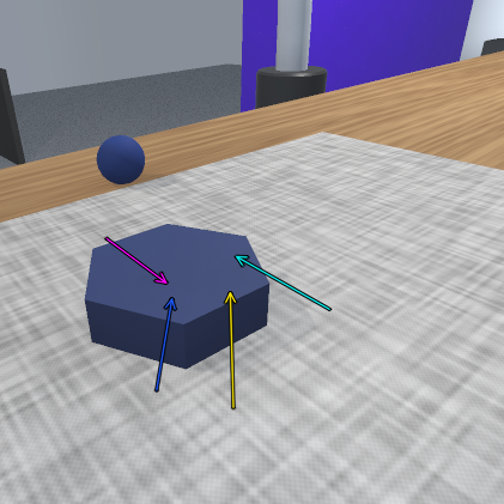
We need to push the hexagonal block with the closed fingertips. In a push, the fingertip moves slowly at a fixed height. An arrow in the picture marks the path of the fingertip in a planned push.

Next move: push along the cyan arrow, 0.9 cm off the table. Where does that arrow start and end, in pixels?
From [329, 309] to [236, 256]

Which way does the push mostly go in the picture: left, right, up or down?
left

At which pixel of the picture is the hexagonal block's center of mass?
[175, 284]

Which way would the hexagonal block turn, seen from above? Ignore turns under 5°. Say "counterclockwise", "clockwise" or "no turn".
counterclockwise
